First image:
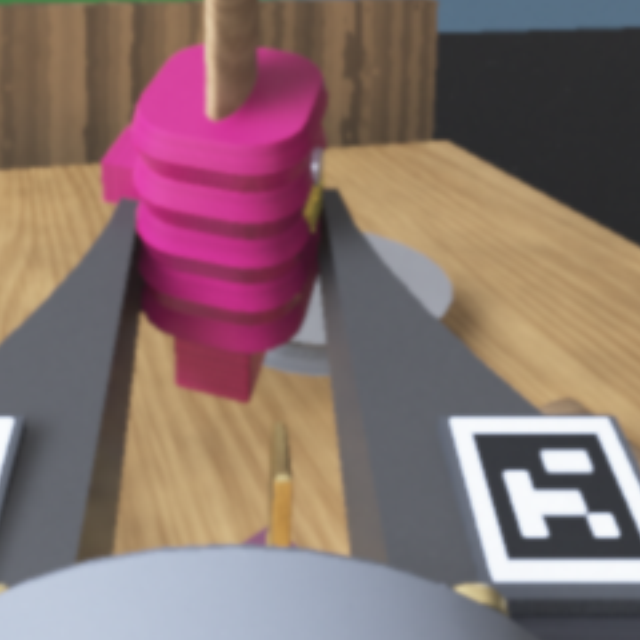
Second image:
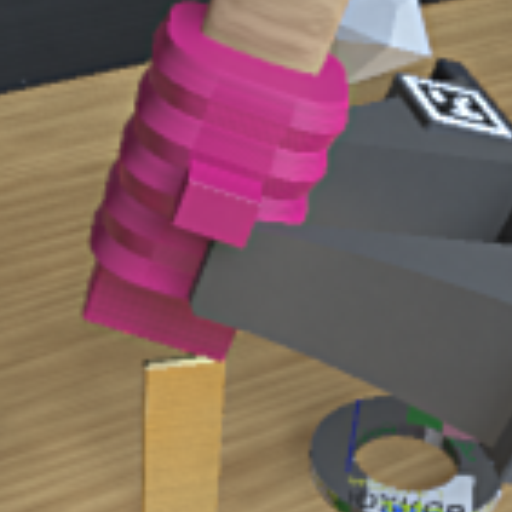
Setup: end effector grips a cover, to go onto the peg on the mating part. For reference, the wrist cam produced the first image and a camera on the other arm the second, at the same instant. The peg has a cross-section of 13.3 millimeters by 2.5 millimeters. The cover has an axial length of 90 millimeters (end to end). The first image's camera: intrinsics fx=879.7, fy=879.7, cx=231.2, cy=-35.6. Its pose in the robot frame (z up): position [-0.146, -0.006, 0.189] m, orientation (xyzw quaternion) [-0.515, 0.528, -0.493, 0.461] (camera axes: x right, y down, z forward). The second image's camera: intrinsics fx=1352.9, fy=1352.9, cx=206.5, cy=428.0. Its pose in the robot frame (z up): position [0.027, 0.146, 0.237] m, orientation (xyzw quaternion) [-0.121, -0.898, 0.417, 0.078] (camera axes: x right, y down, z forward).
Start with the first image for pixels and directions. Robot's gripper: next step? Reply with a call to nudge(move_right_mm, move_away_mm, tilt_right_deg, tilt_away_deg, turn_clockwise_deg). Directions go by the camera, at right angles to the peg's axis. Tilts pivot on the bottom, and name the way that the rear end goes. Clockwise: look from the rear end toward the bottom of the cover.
nudge(7.6, -6.3, 0, 17, -17)
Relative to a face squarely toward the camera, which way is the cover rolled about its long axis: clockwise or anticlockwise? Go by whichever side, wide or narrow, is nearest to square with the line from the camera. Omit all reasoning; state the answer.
clockwise
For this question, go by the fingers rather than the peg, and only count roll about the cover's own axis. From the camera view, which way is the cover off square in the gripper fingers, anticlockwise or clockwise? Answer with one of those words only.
clockwise
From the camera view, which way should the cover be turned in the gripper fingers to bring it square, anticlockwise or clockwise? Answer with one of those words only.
anticlockwise
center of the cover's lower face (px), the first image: (232, 339)
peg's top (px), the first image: (280, 447)
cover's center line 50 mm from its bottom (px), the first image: (233, 50)
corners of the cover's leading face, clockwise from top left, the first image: (219, 282), (285, 296), (249, 406), (173, 387)
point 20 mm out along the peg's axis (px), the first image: (284, 317)
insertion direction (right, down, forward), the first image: [-0.02, 1.00, 0.09]
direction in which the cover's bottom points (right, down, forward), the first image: [0.00, 0.92, 0.38]
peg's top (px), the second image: (184, 357)
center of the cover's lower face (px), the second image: (154, 322)
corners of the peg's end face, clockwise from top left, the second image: (145, 358), (220, 349), (223, 356), (147, 365)
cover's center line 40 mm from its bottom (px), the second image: (248, 80)
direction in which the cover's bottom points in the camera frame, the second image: [-0.33, 0.76, 0.56]
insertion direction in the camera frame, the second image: [-0.04, 0.77, 0.64]
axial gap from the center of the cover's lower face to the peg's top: 13 mm
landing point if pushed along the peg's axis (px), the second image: (153, 390)
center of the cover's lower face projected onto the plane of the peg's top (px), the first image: (231, 419)
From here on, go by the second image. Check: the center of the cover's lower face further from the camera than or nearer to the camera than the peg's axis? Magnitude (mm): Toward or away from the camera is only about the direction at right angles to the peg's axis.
nearer, 9 mm
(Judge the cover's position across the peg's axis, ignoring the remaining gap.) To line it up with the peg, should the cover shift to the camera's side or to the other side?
the other side
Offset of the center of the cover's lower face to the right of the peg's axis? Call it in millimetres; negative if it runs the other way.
-5
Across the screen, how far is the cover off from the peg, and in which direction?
5 mm to the left
